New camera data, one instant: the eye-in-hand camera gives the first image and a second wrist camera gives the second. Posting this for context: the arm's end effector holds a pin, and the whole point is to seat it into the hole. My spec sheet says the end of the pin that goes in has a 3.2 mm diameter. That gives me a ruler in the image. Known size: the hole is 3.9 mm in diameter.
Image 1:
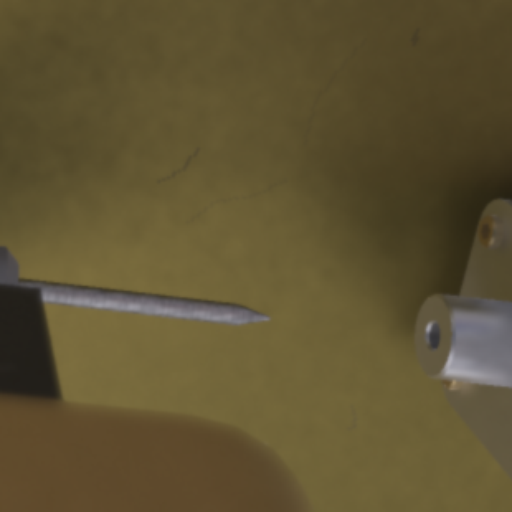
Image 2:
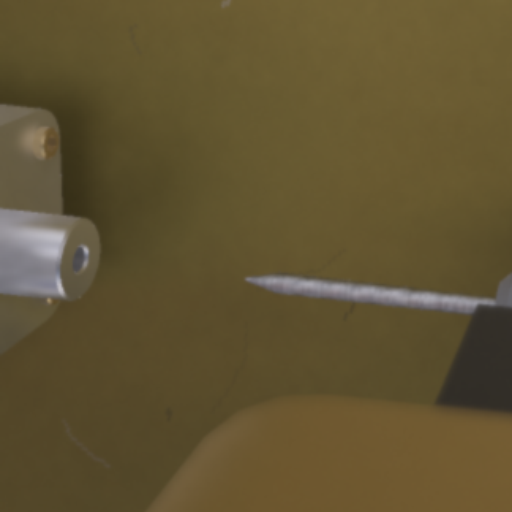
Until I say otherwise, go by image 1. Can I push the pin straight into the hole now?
Yes. It's lined up and straight, so push it straight in.
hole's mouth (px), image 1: [432, 335]
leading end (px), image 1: [269, 318]
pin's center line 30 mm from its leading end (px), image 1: [71, 295]
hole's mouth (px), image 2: [80, 259]
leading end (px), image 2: [246, 279]
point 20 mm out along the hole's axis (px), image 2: [212, 274]
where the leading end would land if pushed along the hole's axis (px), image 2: [79, 260]
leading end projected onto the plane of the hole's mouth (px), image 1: [433, 336]
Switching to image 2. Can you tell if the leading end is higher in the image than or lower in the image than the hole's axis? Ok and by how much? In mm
lower, 0.2 mm
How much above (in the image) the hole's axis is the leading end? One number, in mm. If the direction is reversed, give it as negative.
-0.2
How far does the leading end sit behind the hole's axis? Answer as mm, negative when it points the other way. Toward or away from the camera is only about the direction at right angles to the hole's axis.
-0.2
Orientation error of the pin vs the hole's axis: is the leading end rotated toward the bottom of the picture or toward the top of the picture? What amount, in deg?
0°
